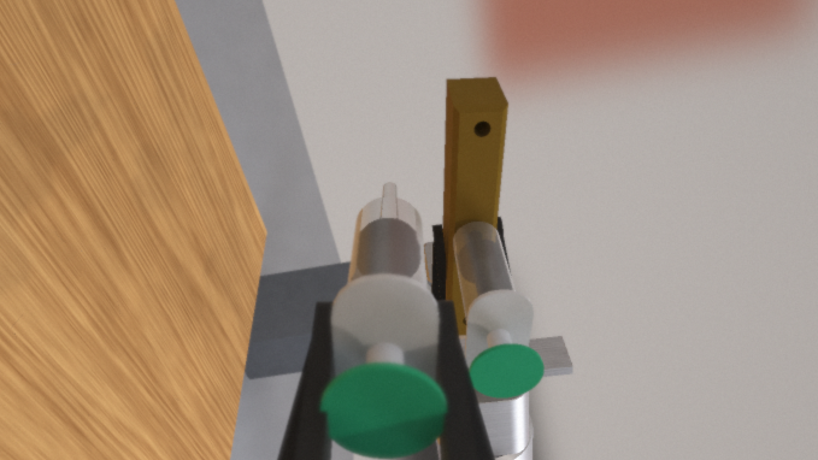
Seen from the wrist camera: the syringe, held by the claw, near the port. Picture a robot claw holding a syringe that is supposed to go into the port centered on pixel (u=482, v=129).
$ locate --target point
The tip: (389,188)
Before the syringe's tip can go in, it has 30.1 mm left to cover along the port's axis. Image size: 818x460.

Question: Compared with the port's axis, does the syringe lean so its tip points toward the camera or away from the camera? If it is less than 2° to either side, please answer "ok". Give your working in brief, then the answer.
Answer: If it were straight, the syringe would be seen about 29° from end-on
It's seen about 24° from end-on
Its tail end leans 29 - 24 = 5° toward the camera, so its tip points away from the camera
Answer: Away
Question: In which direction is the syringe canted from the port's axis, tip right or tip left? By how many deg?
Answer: 0°
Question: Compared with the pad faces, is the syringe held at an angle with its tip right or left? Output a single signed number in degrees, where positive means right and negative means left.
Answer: +1
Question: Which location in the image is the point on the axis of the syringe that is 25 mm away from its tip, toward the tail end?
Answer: (388,227)
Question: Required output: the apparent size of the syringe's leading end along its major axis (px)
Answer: 14
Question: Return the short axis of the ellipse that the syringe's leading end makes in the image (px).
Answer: 13
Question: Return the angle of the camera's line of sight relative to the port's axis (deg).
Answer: 25
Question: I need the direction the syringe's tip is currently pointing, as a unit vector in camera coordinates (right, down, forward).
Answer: [0.02, -0.54, 0.84]
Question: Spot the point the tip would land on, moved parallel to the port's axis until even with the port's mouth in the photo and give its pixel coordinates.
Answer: (388,145)
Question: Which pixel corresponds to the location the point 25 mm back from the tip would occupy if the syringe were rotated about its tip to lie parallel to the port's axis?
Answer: (391,234)
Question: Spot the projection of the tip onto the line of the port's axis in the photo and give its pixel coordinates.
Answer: (496,170)
